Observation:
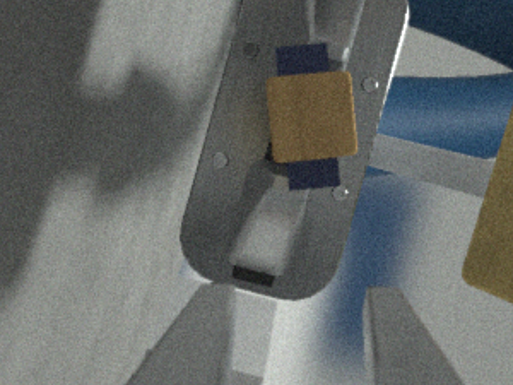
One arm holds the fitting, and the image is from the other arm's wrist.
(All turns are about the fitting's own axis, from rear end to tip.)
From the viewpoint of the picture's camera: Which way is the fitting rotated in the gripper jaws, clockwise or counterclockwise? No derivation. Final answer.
counterclockwise
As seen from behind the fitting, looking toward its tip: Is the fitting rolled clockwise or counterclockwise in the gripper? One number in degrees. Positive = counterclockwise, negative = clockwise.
-21
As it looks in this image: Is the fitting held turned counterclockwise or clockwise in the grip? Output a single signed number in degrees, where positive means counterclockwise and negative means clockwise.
21
